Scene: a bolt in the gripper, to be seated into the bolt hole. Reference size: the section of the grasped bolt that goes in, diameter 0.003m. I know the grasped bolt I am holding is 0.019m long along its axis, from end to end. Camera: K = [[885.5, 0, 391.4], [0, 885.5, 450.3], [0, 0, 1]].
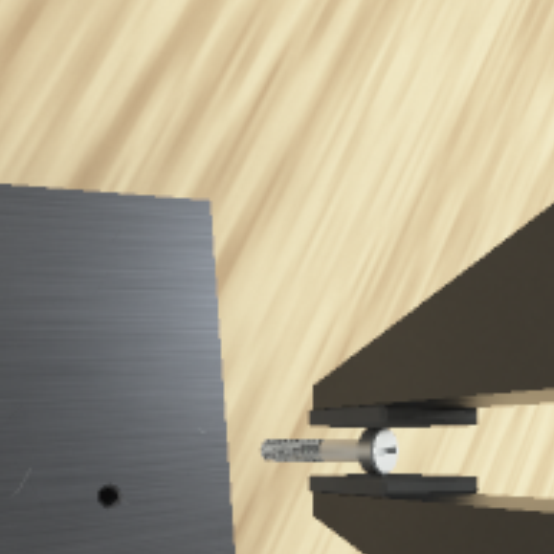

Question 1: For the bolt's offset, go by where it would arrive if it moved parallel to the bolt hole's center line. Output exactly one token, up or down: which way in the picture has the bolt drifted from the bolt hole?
up
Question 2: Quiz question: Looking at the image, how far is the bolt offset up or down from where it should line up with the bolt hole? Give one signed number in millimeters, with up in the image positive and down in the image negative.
+9 mm
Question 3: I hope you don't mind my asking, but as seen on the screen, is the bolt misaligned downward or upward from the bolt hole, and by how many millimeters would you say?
Upward, 9 mm
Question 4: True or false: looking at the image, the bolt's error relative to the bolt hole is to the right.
True
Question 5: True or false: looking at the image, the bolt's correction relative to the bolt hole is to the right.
False
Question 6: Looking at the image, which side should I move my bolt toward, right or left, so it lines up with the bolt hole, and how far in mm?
Left, 4 mm
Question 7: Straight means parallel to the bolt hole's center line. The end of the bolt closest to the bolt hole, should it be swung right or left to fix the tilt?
It should be swung right.
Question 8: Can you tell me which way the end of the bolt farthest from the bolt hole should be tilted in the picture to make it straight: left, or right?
Left
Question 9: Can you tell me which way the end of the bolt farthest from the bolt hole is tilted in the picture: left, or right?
Right
